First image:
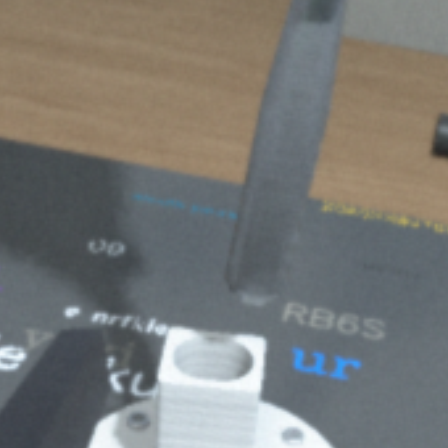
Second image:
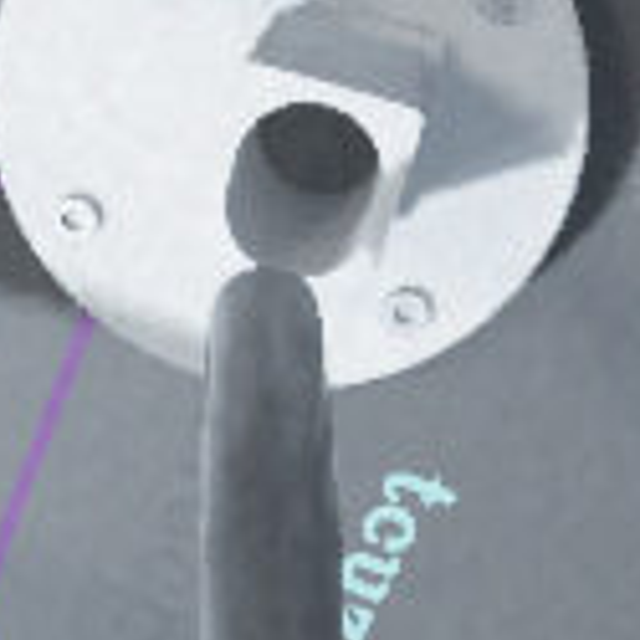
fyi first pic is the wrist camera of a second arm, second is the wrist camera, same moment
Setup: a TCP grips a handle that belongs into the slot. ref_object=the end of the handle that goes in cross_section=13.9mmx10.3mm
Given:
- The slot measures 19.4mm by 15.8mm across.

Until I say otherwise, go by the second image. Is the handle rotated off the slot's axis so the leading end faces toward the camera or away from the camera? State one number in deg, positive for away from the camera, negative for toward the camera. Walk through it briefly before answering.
Leading end at [262, 313]
30 mm back along its center line: [267, 482]
If it were straight, that would be at [223, 435]
The difference has a component of 34.2 px away from the camera
At about 11.37 px/mm, that's 34.2 / 11.37 = 3.0 mm
Its tail end leans asin(3.0 / 30) = 6° that way, so its leading end points toward the camera
Answer: -6
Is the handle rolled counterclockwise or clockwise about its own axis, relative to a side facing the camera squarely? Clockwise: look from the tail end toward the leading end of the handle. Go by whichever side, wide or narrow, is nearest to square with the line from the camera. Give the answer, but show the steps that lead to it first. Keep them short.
Across its leading end, its midline runs from [230, 310] to [294, 317]
Square to the camera, that would run from [230, 314] to [294, 312]
So it's rolled about 9° clockwise
Answer: Clockwise
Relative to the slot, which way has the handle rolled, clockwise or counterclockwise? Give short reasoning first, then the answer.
Across its leading end, its midline runs from [230, 310] to [294, 317]
Matched to the slot, that would run from [231, 306] to [293, 320]
So it's rolled about 7° counterclockwise
Answer: Counterclockwise
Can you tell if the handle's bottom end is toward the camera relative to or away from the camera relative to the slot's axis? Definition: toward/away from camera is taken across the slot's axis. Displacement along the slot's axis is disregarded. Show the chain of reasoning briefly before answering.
The second image: leading end at [262, 313], slot at [302, 190]
The first image: leading end at [251, 297], slot at [213, 358]
Let g be the gap along the axis, d the offset away from the second image's camera, and s the offset to the right in the second image
s ≈ -0.1 mm
In the second image it looks 12.3 mm out along the axis: 0.27 g + 0.96 d = 12.3
In the first image it looks 14.2 mm out along the axis: 0.76 g - 0.06 d + 0.65 s = 14.2
Solving: g = 19.4 mm, d = 7.4 mm
Answer: Away
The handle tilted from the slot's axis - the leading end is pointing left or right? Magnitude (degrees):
Left, 9 deg
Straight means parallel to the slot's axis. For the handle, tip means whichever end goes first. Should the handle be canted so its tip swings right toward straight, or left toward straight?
Right
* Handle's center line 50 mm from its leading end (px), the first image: [301, 79]
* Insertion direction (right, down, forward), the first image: [-0.14, 0.77, 0.62]
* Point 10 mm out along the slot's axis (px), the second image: [294, 216]
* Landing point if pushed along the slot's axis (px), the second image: [281, 254]
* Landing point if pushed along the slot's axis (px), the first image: [244, 362]
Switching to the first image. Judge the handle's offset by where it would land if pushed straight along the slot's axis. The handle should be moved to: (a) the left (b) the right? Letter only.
a
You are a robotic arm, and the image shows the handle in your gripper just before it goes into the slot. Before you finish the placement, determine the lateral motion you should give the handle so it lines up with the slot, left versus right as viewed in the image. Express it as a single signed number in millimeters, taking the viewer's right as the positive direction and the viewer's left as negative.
-7.4 mm
